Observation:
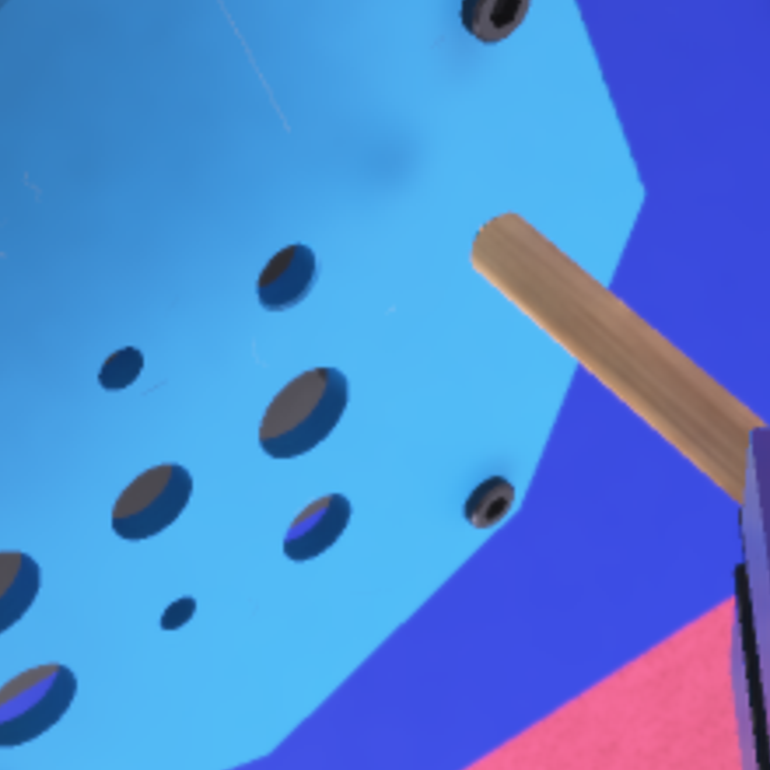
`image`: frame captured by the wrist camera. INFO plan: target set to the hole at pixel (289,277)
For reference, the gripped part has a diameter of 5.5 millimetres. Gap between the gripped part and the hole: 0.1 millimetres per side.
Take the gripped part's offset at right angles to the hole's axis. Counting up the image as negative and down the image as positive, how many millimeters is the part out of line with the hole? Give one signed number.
-12.8 mm
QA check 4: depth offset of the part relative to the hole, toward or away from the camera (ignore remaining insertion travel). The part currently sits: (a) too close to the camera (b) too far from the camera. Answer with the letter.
b
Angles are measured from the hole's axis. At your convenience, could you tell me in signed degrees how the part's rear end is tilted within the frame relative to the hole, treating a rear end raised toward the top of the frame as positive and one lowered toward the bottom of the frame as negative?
-2°
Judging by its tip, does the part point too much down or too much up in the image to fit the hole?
up
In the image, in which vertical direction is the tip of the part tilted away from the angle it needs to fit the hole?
Up
